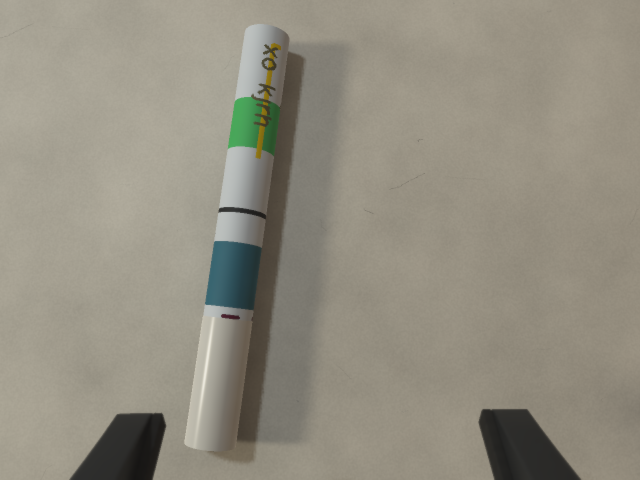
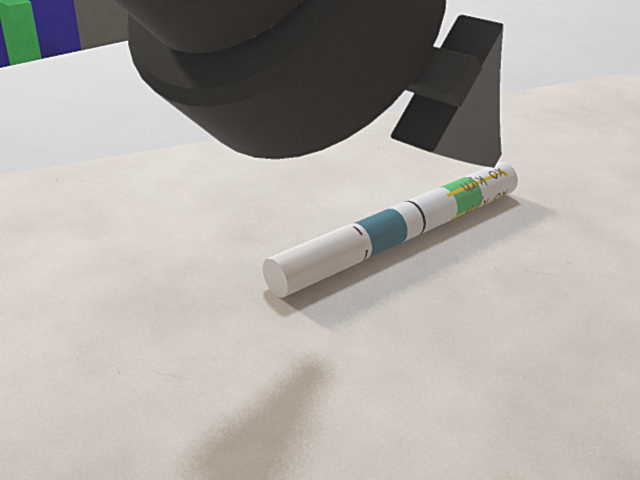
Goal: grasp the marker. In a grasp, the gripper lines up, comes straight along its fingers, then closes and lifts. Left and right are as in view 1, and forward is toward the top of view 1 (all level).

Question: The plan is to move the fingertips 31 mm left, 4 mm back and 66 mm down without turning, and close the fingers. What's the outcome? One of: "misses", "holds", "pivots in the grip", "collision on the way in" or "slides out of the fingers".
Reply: holds
